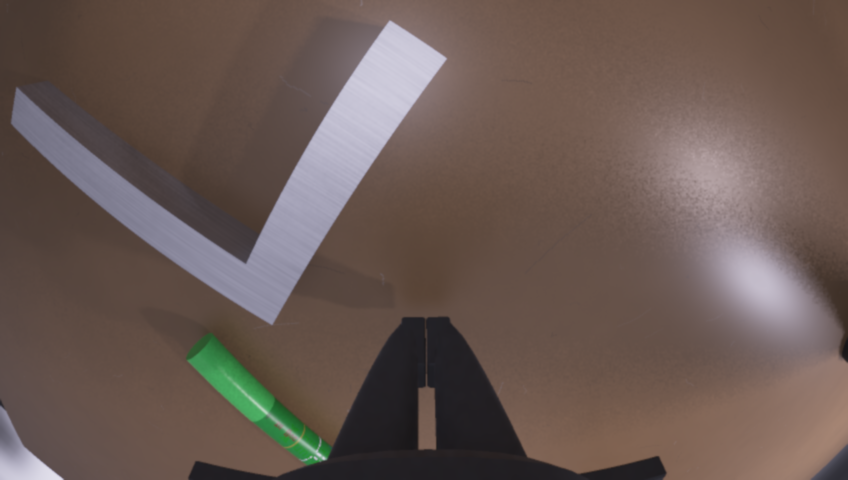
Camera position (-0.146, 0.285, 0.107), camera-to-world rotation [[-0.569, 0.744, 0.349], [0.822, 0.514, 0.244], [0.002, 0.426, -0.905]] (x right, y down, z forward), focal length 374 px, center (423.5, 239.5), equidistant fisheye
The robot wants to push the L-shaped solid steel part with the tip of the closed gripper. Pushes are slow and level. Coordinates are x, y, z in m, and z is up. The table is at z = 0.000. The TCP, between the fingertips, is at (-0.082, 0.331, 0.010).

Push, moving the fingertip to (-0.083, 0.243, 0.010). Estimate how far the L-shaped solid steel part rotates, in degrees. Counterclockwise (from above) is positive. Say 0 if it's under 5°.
0

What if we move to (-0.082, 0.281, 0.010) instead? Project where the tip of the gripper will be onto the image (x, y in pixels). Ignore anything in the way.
(293, 253)

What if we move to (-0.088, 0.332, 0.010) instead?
(440, 318)

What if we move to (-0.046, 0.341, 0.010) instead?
(395, 398)
